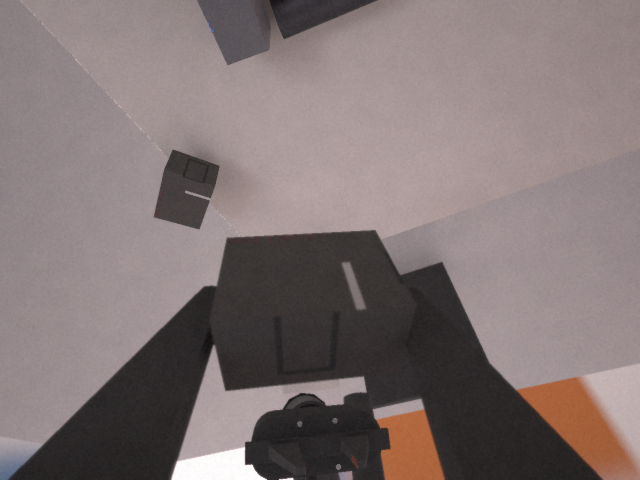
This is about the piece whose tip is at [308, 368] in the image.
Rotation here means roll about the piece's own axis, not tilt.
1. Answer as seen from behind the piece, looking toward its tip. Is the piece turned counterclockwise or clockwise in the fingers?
Counterclockwise
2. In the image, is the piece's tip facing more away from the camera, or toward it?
Away
